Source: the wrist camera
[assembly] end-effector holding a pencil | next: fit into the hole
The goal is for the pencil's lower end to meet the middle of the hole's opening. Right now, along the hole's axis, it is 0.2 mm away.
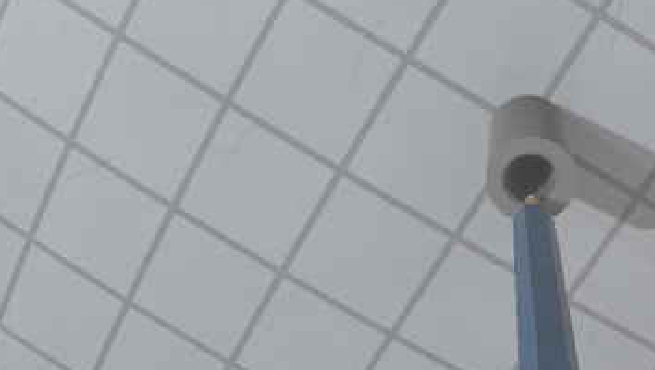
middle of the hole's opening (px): (531, 180)
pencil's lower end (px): (531, 196)
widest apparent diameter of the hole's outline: 51 px
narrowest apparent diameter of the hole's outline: 48 px
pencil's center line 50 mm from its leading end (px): (540, 282)
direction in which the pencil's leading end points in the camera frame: [-0.01, -0.22, 0.97]
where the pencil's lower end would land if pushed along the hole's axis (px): (531, 196)
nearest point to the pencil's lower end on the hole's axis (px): (531, 180)
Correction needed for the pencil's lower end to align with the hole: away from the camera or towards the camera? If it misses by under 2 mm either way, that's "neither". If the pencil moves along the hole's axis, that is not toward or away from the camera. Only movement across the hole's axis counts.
towards
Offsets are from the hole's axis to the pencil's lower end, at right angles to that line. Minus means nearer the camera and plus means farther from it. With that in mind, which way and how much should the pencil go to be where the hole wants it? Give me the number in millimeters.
-4.0 mm
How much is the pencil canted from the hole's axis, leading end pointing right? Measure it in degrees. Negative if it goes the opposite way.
-0.8
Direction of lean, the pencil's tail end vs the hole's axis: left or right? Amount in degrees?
right, 0.8°
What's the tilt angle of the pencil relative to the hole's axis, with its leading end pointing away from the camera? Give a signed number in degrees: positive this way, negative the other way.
0.8
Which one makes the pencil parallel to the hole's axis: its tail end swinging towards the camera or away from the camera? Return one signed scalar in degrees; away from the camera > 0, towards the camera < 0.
0.8
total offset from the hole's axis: 4.0 mm
